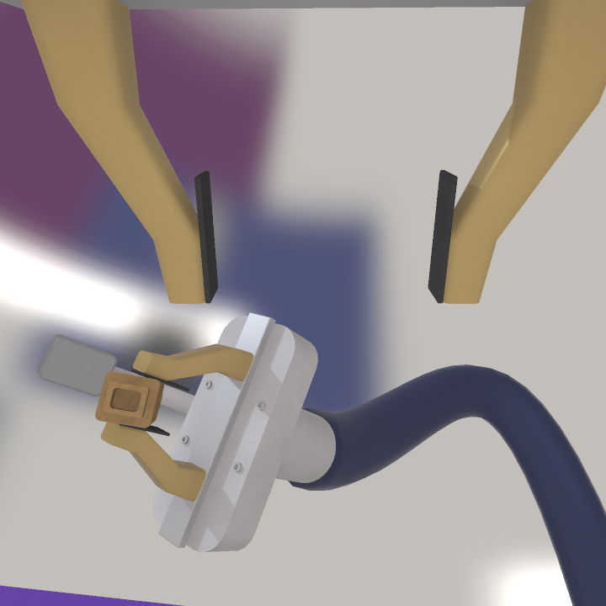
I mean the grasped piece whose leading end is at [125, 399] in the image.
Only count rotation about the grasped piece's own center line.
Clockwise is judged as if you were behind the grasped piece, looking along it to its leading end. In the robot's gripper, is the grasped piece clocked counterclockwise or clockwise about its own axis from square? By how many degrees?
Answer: clockwise, 10°

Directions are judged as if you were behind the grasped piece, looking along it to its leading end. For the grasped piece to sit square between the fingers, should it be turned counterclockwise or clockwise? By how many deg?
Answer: counterclockwise, 10°

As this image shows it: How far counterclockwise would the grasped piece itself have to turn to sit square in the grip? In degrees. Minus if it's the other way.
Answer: -10
